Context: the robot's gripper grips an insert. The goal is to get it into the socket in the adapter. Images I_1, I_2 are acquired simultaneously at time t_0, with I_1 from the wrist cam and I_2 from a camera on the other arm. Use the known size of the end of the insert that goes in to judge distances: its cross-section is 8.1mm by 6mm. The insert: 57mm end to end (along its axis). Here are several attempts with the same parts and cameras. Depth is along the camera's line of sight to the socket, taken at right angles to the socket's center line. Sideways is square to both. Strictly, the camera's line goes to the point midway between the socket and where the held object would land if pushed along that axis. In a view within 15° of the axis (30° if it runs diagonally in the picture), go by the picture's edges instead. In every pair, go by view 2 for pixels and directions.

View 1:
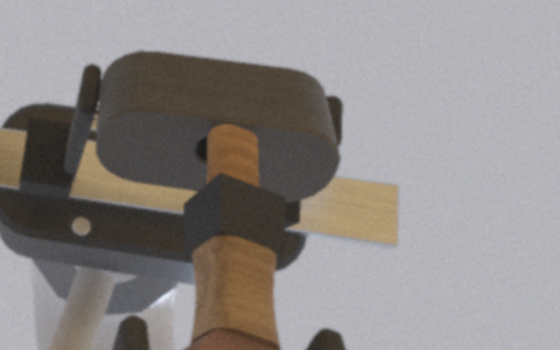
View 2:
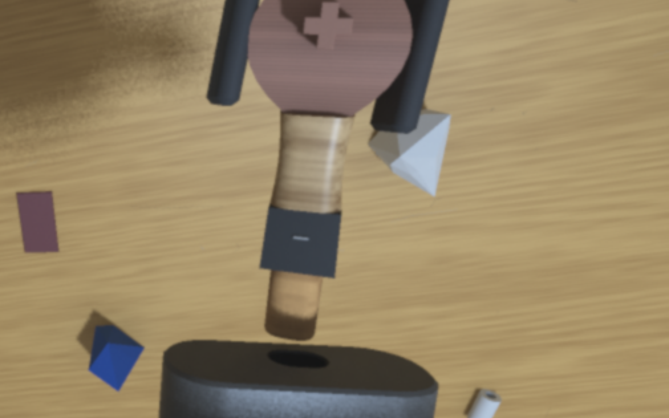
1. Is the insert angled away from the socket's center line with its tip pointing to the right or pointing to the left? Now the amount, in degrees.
left, 1°

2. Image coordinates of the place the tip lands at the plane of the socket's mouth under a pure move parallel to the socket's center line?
[287, 345]

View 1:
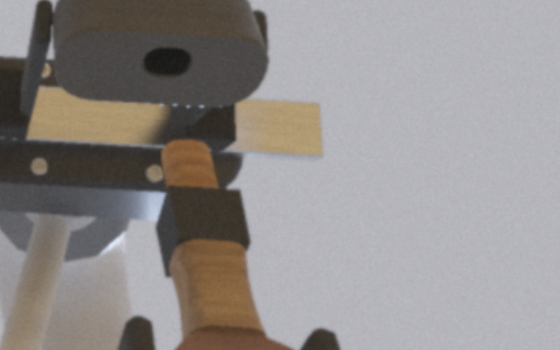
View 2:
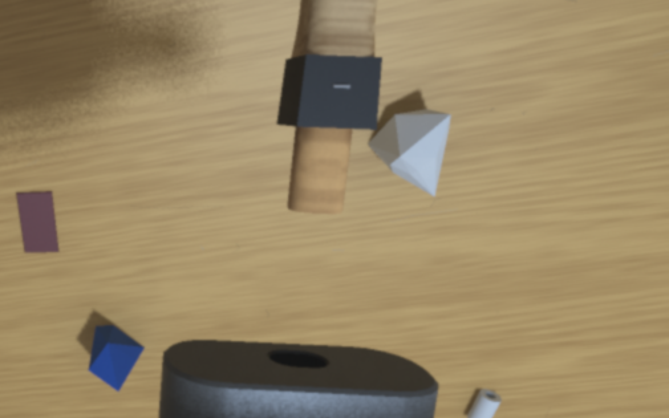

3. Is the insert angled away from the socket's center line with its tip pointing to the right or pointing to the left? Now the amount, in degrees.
0°

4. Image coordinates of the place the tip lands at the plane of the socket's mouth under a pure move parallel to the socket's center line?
[297, 358]

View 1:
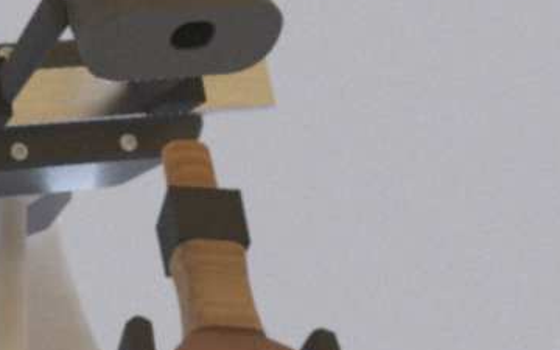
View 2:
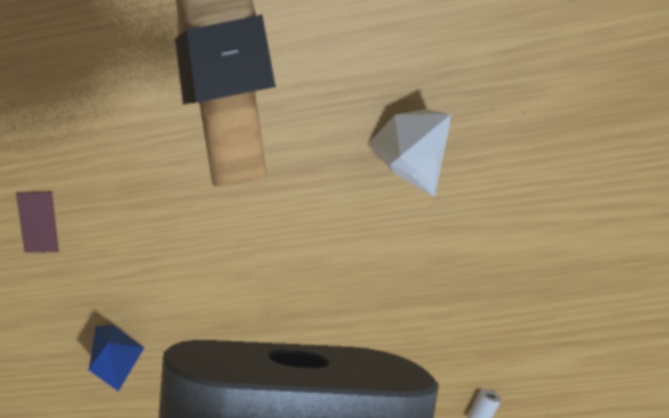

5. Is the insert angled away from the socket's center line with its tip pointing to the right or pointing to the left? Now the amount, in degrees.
right, 13°

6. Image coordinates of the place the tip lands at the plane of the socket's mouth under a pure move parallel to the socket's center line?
[223, 359]

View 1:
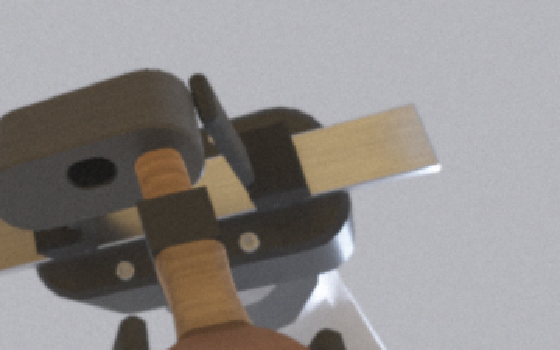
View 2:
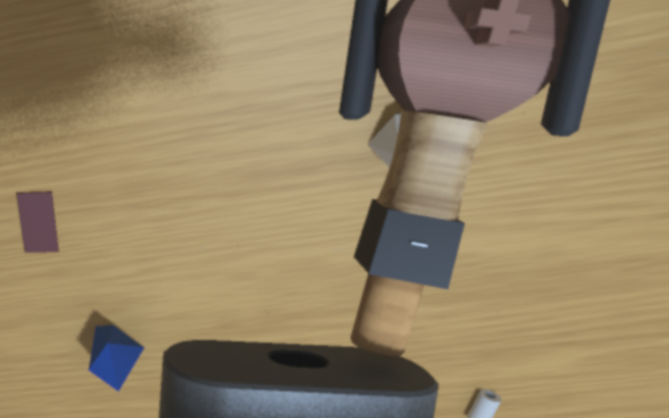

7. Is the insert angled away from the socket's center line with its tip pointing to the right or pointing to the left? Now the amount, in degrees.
left, 7°

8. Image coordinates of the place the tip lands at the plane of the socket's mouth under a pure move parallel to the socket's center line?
[374, 361]

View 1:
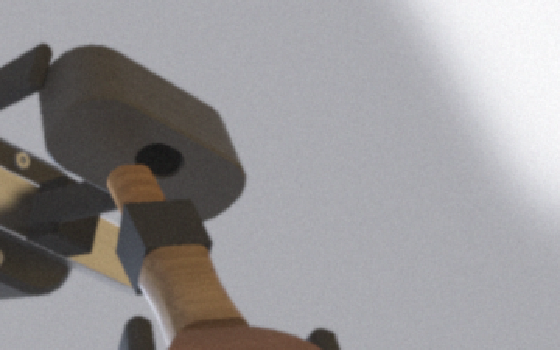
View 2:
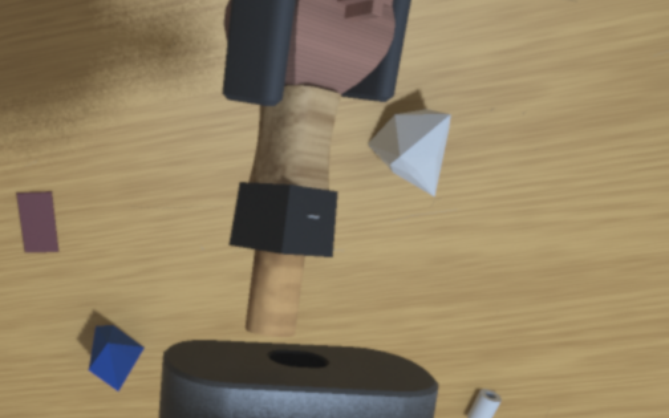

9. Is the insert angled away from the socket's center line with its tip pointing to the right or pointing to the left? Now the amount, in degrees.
left, 1°

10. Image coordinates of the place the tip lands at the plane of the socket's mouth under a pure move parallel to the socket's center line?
[266, 364]
